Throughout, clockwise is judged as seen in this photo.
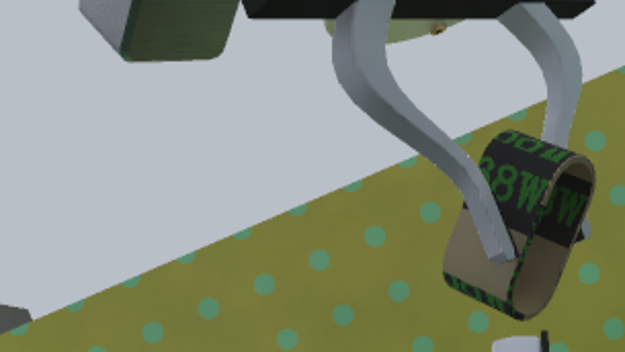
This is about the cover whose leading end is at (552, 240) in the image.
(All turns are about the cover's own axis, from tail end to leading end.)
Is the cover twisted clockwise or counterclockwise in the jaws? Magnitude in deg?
Clockwise, 19.1°

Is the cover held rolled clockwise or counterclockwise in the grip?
Clockwise

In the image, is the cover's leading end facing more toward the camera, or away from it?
Toward
